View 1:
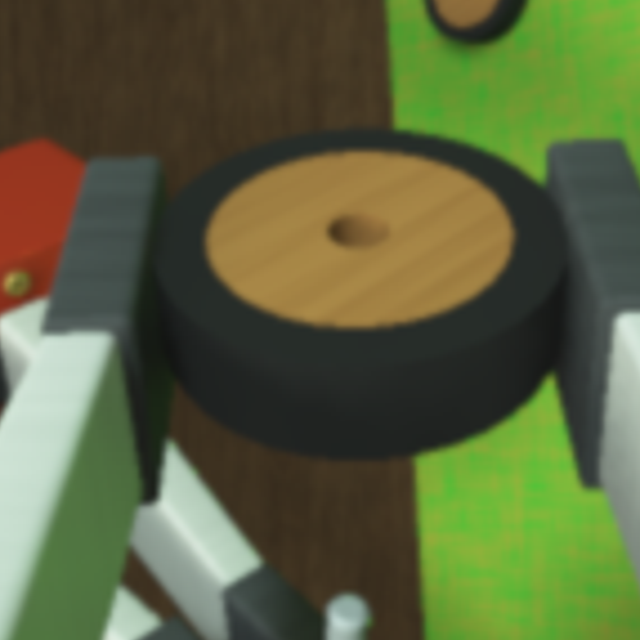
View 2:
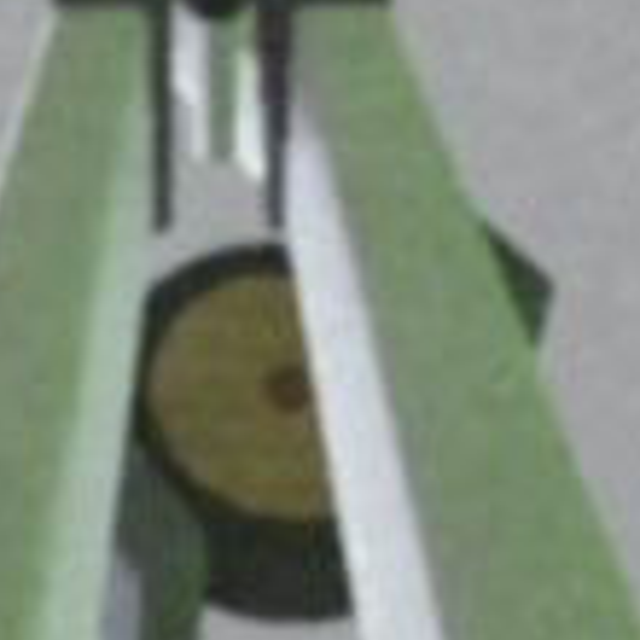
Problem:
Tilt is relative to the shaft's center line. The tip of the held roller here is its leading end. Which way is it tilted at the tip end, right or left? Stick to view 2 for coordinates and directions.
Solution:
right
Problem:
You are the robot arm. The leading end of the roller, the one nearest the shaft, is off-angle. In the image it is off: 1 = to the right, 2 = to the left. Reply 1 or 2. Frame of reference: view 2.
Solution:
1
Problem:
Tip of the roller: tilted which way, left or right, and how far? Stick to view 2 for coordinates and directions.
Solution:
3° to the right
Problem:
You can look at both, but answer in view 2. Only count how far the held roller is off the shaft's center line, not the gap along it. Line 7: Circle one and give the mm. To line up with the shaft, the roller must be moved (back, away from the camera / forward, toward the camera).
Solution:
Back, away from the camera, 8 mm
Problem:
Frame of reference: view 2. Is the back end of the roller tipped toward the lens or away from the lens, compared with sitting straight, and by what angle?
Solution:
Toward the lens, 2°
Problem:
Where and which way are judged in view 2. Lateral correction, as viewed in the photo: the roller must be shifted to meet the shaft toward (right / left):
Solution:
Left
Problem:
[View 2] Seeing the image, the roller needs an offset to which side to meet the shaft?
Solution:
The left
